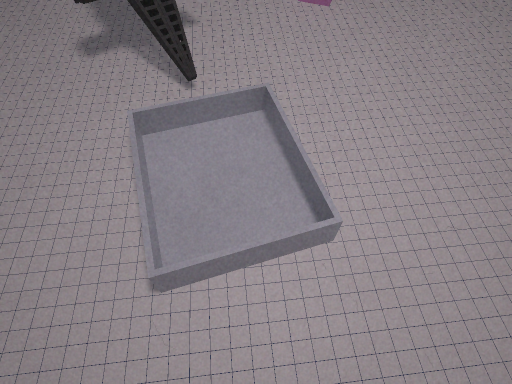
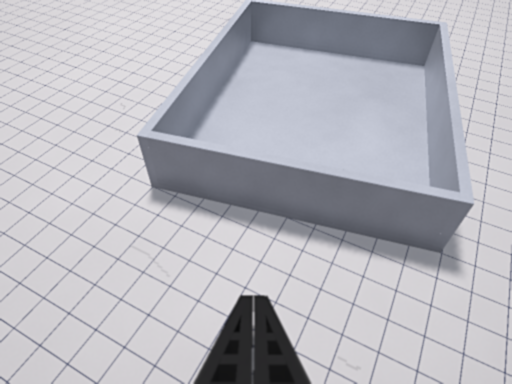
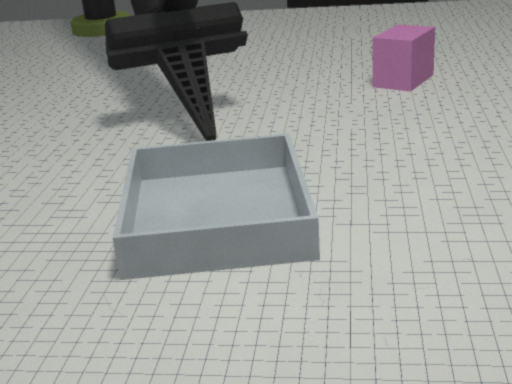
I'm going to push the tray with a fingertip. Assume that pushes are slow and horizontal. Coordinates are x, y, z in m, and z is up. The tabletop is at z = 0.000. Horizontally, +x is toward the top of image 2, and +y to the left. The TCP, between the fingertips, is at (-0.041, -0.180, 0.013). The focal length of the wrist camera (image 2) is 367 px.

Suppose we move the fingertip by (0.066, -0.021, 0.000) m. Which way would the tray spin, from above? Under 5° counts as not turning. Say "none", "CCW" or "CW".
none

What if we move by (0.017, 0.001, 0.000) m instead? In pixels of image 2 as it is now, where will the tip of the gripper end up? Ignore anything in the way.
(251, 259)

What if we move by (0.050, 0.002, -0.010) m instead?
(249, 203)

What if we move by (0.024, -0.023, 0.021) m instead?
(331, 201)

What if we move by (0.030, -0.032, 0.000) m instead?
(342, 227)

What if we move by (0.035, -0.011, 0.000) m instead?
(283, 215)
